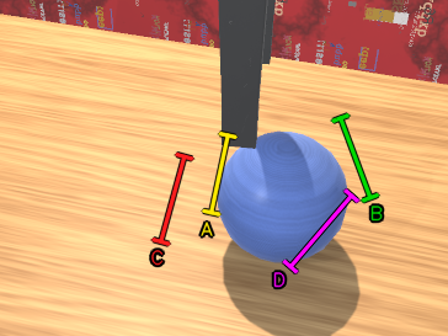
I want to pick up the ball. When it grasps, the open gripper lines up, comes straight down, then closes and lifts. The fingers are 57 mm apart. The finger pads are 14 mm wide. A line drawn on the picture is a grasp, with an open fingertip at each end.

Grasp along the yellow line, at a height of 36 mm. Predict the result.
A finger catches its edge, and pushes it aside.
